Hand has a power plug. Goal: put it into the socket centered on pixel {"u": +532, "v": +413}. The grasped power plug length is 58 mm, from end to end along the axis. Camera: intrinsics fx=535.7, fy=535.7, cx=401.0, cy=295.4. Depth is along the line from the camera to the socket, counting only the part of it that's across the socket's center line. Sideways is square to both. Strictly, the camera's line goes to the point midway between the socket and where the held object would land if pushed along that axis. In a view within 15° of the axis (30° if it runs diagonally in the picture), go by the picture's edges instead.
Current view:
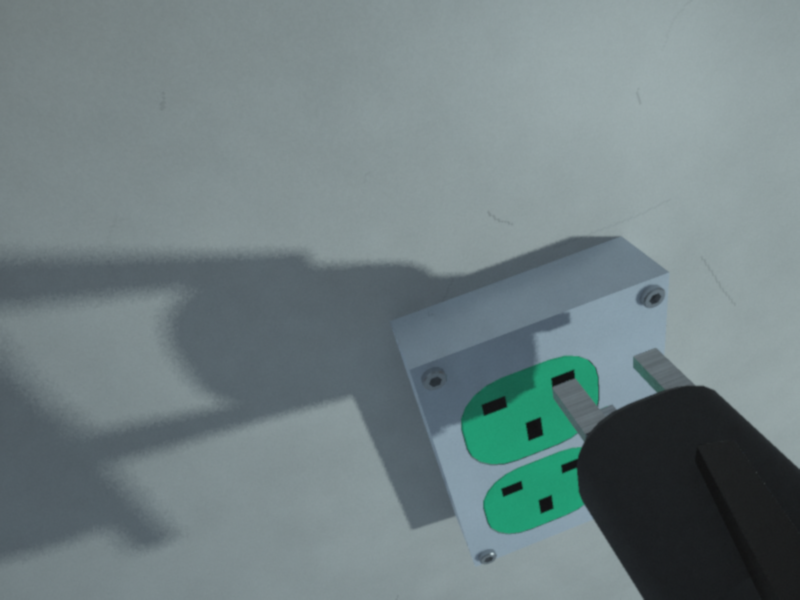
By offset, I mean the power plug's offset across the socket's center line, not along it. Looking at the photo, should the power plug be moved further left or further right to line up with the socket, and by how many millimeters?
Further left, 19.1 mm
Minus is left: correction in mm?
-19.1 mm
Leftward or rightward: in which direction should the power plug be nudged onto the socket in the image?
Leftward
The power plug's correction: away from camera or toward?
Away from the camera.
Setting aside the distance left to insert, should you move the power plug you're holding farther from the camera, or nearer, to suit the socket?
Farther
